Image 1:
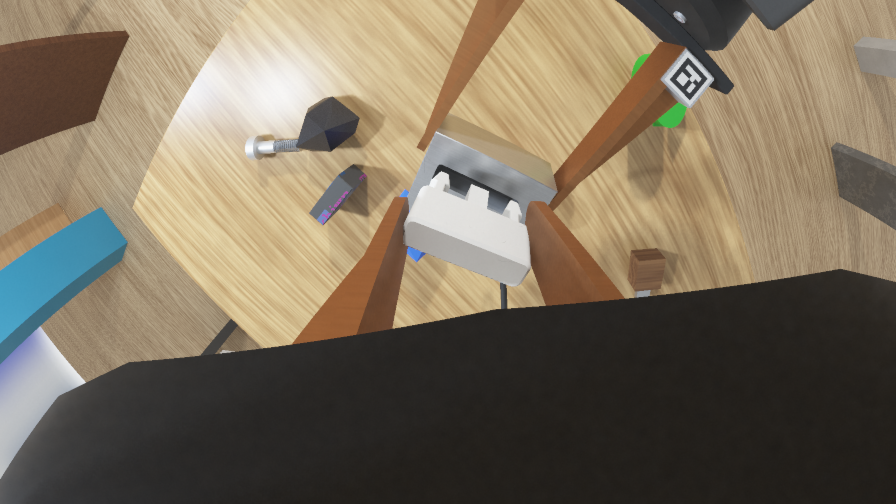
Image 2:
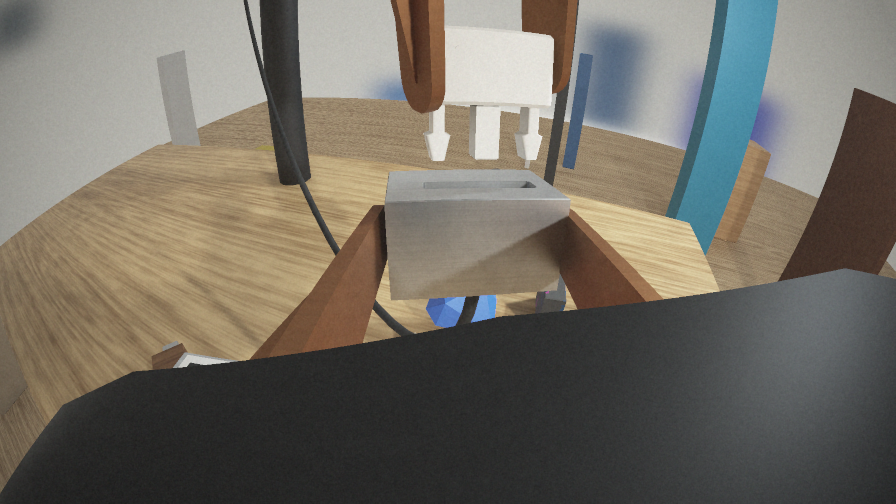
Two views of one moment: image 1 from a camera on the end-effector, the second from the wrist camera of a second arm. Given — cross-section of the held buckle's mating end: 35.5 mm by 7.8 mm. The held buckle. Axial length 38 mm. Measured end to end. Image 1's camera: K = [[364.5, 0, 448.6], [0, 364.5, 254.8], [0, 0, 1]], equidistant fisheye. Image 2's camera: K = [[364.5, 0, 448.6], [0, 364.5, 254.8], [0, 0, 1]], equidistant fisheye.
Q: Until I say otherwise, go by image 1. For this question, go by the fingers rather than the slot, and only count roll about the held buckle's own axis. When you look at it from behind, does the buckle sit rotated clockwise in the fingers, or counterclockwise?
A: clockwise

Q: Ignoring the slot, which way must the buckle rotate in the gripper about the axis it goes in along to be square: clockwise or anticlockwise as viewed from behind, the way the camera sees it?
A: anticlockwise

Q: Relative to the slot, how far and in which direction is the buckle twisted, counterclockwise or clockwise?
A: It's twisted 3° counterclockwise.

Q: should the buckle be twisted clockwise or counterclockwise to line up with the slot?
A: clockwise

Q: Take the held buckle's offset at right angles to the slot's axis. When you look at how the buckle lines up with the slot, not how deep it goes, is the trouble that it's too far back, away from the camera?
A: No

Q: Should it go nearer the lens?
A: No
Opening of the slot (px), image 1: (475, 190)
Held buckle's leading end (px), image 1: (476, 195)
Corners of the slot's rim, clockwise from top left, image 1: (438, 163), (519, 201), (509, 217), (430, 180)
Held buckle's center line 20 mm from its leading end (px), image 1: (471, 222)
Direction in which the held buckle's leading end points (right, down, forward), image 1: [0.15, -0.59, 0.80]
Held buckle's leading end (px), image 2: (483, 157)
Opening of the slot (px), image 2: (479, 184)
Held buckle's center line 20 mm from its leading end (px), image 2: (485, 91)
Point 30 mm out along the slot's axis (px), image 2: (483, 89)
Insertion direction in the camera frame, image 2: [-0.01, 0.90, 0.44]
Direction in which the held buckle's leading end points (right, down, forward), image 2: [-0.01, 0.90, 0.44]
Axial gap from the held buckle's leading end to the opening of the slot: 0.92 cm
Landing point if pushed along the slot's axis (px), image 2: (481, 186)
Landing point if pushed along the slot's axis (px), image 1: (478, 185)
